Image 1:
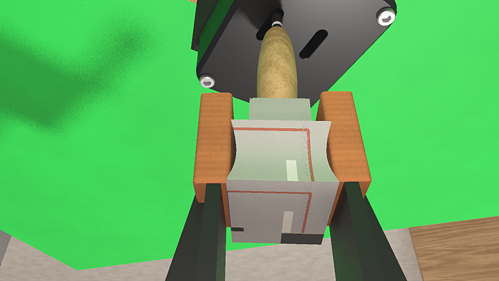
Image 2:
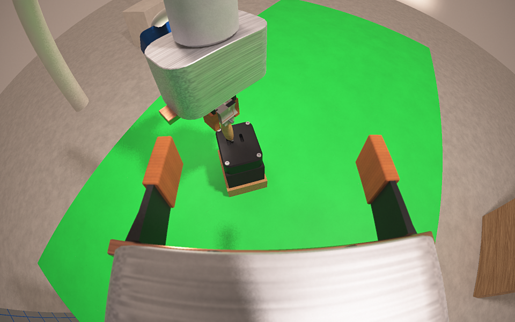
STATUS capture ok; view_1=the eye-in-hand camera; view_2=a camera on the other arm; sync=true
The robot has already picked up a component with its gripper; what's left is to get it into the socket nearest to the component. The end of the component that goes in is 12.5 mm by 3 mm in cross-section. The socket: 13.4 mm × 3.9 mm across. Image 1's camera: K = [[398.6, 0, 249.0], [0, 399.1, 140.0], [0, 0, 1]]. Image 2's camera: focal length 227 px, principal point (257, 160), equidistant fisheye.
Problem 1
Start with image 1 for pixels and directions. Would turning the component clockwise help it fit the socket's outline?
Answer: Yes.
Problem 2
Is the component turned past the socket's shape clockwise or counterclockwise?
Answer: counterclockwise
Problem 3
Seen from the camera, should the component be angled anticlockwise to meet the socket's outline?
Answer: No
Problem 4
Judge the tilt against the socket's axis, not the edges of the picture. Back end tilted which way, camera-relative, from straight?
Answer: Toward the camera.
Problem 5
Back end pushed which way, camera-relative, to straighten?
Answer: Away from the camera.
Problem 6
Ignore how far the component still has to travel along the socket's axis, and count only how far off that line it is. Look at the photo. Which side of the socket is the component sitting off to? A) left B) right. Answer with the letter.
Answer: B
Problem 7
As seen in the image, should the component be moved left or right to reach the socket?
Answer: Left
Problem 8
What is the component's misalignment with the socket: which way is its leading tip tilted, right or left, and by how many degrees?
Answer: Right, 2 degrees
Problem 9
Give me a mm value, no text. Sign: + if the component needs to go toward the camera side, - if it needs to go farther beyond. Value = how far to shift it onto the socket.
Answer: 1.4
